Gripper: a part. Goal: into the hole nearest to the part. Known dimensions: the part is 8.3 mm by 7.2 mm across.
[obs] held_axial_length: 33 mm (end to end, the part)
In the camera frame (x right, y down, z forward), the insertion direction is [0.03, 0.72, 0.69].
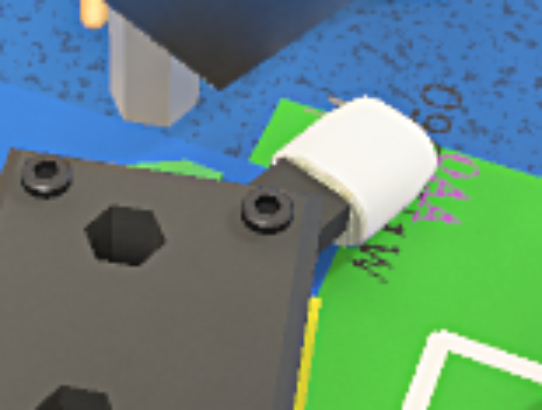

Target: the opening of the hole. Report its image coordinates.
(124, 235)
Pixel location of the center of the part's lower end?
(153, 100)
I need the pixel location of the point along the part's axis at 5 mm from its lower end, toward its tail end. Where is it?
(154, 60)
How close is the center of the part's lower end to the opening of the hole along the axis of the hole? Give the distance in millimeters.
20 mm
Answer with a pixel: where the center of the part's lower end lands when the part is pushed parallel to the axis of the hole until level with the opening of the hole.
(150, 237)
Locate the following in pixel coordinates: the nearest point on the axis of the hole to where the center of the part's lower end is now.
(125, 98)
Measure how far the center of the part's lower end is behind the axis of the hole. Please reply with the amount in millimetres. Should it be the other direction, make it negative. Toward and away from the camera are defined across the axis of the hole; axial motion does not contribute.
0
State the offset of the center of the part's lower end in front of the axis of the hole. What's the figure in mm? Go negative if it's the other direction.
0
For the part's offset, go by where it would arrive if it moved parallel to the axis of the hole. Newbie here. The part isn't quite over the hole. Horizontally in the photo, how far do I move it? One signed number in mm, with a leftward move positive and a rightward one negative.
+3 mm
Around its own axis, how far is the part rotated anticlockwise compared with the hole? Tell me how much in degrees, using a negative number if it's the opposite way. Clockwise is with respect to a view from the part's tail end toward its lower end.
0
